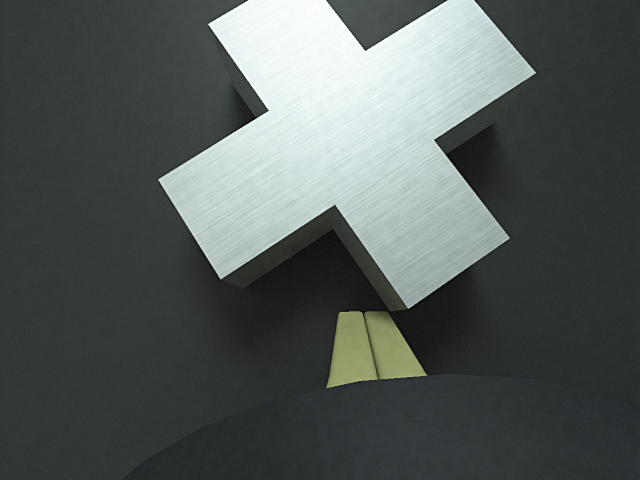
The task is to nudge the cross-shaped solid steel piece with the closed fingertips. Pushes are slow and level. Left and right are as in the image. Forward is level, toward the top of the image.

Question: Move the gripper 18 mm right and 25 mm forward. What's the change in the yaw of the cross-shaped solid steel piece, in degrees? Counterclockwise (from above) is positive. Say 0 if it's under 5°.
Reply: 24
